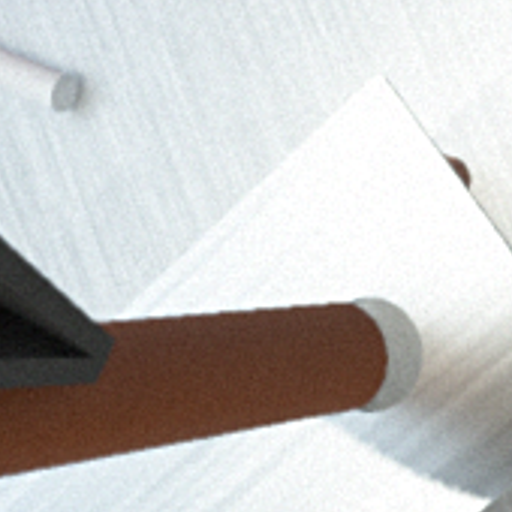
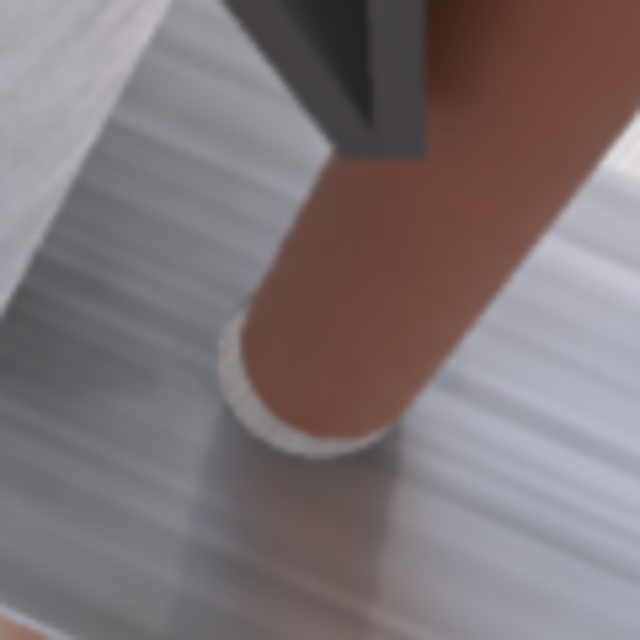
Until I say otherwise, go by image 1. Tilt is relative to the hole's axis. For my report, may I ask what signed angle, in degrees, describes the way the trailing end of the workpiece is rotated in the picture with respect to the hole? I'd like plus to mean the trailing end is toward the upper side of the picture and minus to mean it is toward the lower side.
-4°
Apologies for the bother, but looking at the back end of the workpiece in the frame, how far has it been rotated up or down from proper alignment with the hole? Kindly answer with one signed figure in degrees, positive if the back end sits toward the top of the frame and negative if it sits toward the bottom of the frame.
-4°
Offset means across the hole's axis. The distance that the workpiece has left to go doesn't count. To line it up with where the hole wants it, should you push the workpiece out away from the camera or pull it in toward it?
Pull in
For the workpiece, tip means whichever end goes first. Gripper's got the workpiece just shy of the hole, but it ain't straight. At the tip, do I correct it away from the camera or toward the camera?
Away
